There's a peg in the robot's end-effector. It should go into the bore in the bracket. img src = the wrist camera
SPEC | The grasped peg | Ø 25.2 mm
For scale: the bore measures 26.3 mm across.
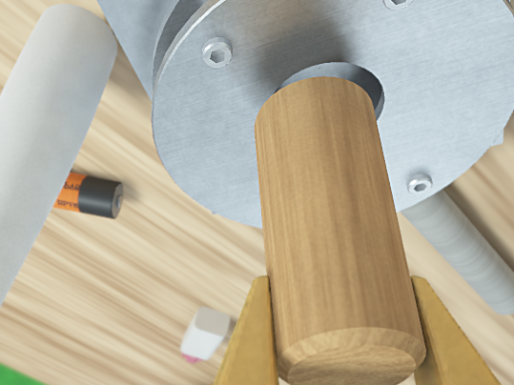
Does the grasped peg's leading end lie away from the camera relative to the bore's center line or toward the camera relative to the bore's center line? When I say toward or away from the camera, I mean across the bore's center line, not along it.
Toward
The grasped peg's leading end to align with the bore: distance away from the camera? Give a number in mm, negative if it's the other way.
6
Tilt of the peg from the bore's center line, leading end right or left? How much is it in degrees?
0°
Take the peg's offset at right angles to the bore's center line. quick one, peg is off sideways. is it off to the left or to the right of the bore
to the left
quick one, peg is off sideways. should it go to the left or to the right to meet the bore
to the right
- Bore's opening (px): (324, 110)
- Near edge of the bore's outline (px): (317, 64)
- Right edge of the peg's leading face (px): (362, 106)
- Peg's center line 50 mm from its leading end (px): (342, 318)
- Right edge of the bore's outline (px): (384, 96)
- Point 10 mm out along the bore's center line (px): (329, 142)
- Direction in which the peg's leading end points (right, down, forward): [0.00, -0.87, 0.50]
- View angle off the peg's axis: 44°
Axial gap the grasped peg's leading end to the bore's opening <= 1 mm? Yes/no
No
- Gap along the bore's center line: 7 mm
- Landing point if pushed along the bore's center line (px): (308, 94)
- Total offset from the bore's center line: 6 mm
